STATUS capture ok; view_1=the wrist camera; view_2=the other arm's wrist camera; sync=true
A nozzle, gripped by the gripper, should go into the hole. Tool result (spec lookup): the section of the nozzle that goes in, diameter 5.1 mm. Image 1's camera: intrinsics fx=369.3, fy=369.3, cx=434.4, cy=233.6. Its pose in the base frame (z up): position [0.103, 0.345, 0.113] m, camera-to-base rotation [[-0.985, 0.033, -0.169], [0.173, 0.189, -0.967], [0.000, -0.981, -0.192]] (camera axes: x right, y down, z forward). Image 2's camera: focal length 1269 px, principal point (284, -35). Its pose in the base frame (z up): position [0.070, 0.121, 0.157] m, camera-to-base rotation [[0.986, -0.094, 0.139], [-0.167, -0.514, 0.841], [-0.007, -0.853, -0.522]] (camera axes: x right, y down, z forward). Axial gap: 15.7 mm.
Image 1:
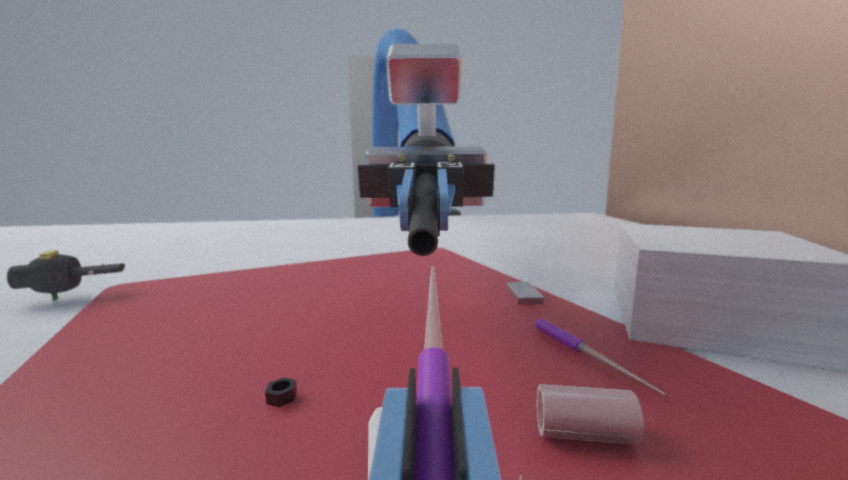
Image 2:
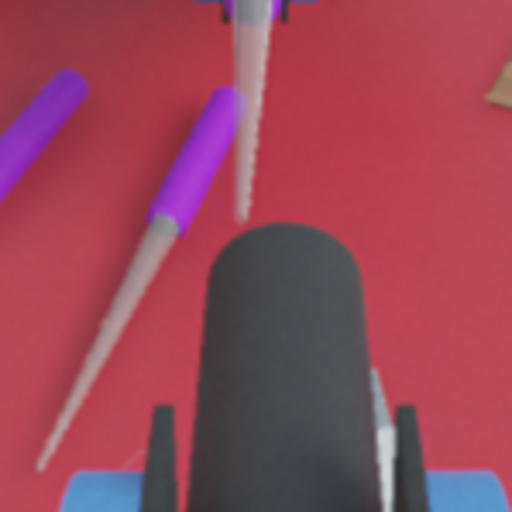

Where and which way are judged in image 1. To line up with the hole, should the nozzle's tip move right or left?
Left

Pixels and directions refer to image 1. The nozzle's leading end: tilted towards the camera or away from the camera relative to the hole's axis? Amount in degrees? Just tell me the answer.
0°

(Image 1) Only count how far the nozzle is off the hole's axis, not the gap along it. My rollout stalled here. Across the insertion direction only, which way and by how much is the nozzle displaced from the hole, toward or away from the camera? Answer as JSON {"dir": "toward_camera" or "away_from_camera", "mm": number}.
{"dir": "away_from_camera", "mm": 4}

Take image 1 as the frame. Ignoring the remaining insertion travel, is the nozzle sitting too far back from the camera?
Yes.

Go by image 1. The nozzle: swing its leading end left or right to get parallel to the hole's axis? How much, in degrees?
0°
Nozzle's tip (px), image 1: (432, 267)
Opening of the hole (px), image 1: (422, 242)
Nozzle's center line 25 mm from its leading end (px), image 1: (433, 301)
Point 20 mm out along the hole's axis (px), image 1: (421, 263)
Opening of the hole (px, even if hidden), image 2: (284, 286)
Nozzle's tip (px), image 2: (241, 219)
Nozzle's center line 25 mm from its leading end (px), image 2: (247, 97)
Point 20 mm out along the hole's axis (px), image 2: (284, 162)
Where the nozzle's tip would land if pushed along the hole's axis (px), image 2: (235, 323)
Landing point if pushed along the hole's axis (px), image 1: (432, 250)

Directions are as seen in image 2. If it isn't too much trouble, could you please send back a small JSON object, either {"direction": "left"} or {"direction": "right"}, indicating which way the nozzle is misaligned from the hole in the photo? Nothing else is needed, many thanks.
{"direction": "left"}

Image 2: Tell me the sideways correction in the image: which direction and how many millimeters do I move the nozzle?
Right, 4 mm
